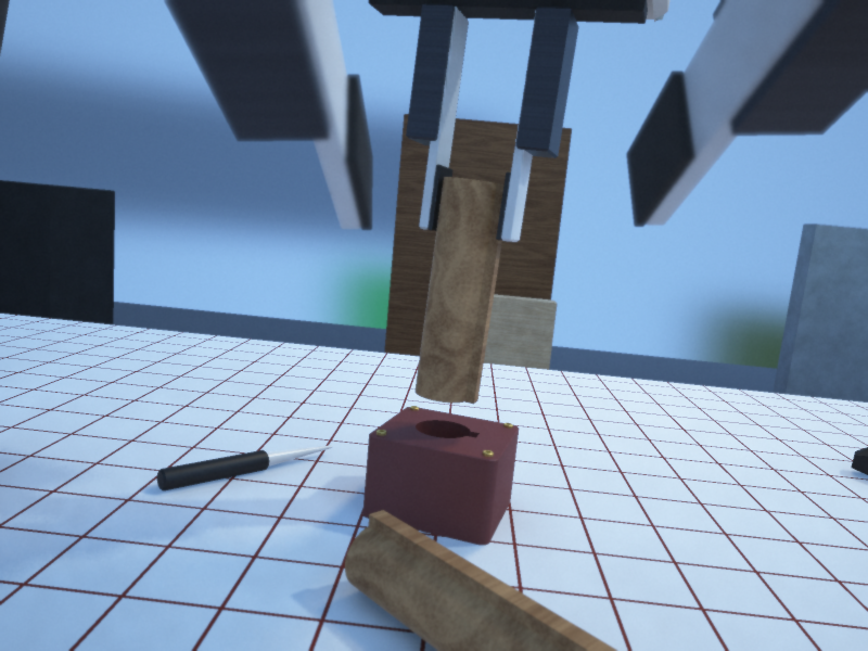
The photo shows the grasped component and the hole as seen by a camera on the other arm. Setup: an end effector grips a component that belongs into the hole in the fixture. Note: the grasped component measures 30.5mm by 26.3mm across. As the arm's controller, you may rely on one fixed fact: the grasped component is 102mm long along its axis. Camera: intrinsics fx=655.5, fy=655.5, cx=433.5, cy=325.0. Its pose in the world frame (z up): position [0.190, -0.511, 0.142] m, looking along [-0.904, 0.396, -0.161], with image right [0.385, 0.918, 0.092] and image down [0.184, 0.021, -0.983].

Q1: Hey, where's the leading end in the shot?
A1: (441, 394)

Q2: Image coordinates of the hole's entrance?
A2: (442, 428)

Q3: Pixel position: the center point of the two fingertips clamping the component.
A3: (469, 235)

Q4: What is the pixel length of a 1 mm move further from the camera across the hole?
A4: 0.6

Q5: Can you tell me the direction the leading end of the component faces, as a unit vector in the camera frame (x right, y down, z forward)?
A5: [-0.14, 0.98, 0.16]

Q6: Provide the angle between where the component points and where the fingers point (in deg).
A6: 0

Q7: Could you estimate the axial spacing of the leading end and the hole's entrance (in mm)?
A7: 18.2

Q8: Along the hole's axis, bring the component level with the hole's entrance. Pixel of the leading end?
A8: (438, 430)

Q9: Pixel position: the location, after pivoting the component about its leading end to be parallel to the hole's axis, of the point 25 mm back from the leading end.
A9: (446, 344)

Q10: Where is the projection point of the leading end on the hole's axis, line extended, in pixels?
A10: (446, 393)

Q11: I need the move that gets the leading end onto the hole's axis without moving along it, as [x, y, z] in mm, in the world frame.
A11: [-2.6, 3.6, 0.0]

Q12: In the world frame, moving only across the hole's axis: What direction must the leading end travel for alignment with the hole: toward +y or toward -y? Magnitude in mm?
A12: 3.6 mm +y

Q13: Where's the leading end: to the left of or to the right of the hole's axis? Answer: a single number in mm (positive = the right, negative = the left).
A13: -2.2

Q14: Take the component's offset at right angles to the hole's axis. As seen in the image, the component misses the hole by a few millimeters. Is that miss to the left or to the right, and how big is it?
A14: To the left, 2.2 mm

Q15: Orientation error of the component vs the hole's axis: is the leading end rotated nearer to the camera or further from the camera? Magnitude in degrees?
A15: 0 deg

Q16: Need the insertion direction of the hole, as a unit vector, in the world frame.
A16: [0.00, 0.00, -1.00]
